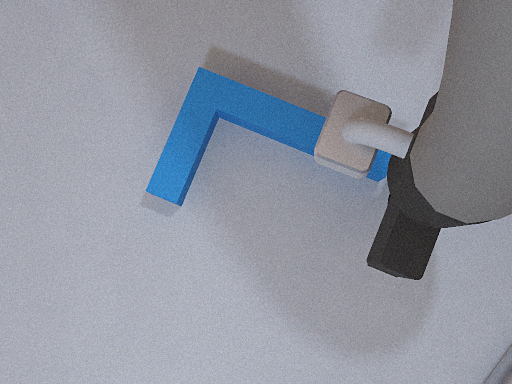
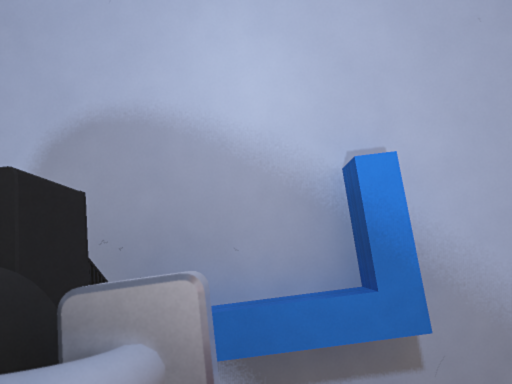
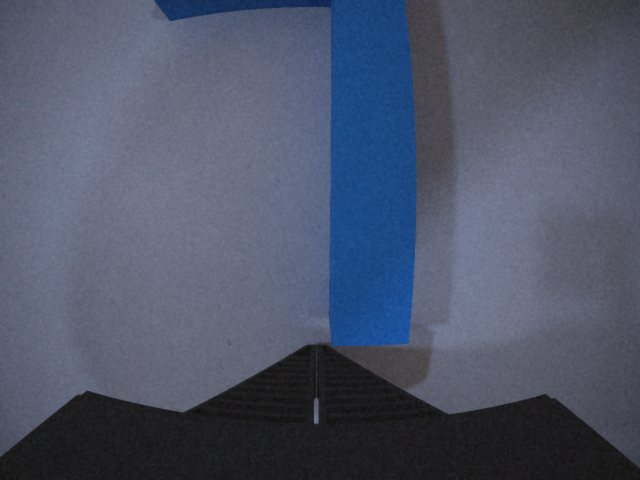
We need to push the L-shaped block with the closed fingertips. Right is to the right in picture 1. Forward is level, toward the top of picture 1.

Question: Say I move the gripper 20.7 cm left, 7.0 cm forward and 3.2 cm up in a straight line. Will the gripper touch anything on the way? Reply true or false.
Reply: true
